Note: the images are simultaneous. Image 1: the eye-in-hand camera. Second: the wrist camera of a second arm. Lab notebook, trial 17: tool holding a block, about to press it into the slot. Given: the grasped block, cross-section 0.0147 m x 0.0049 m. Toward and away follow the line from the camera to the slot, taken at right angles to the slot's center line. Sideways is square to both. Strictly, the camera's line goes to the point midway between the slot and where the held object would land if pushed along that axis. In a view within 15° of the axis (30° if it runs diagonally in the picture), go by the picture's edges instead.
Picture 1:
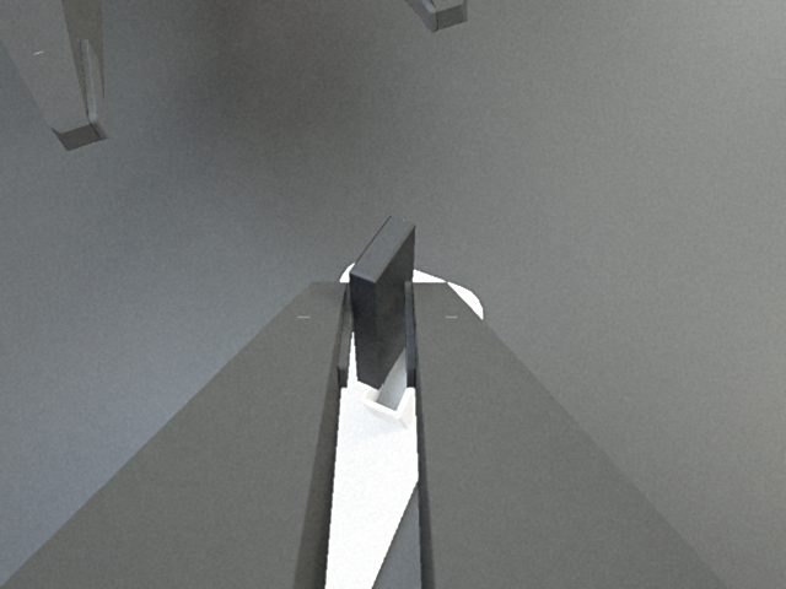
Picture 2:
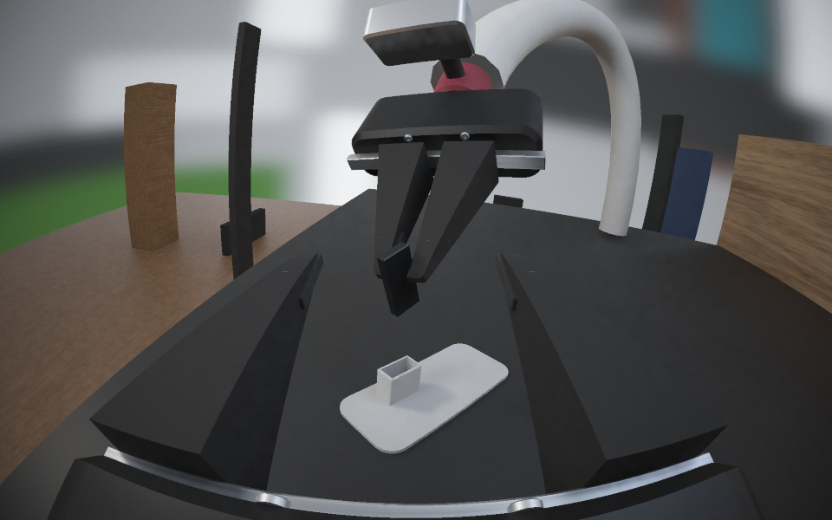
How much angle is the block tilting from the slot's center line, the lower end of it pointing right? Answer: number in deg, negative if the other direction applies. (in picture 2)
14
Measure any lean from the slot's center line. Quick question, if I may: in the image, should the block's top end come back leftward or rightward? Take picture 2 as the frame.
It should come back 14° rightward.
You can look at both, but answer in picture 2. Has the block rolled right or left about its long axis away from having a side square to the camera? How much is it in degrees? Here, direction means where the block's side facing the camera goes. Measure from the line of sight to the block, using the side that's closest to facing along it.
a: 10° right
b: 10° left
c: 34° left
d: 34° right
d
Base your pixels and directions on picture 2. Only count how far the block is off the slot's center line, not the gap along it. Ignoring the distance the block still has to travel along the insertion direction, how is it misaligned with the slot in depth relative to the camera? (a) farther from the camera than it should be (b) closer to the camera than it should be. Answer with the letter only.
a
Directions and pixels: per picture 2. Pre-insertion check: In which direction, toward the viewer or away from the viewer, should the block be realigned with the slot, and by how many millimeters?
Toward the viewer, 6 mm
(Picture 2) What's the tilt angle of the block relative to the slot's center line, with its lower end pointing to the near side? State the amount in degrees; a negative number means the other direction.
-15
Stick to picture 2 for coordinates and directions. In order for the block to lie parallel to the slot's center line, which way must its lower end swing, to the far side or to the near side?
near side
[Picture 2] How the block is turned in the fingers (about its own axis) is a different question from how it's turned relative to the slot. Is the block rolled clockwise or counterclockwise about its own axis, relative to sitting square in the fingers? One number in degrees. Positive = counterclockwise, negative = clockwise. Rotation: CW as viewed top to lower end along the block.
-27
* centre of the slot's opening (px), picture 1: [395, 371]
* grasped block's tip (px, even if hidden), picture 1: [384, 359]
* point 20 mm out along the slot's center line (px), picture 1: [383, 349]
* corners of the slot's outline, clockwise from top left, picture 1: [395, 332], [426, 345], [396, 412], [364, 398]
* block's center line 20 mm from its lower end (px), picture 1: [383, 297]
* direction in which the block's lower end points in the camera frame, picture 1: [0.00, 0.64, 0.77]
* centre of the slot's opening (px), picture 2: [400, 367]
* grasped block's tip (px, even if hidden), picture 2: [405, 307]
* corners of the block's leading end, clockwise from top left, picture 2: [392, 313], [412, 298], [418, 301], [397, 316]
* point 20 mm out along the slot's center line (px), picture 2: [403, 334]
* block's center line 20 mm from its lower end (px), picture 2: [398, 275]
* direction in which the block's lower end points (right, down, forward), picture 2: [0.14, 0.81, 0.56]
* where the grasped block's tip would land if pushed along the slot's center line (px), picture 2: [400, 360]
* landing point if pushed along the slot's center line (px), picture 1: [404, 393]
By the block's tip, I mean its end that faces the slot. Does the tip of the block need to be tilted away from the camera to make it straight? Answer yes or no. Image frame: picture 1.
yes
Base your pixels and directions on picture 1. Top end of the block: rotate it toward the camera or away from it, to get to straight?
Toward
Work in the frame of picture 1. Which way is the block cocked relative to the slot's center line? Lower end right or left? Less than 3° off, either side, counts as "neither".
left
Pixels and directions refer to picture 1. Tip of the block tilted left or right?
Left
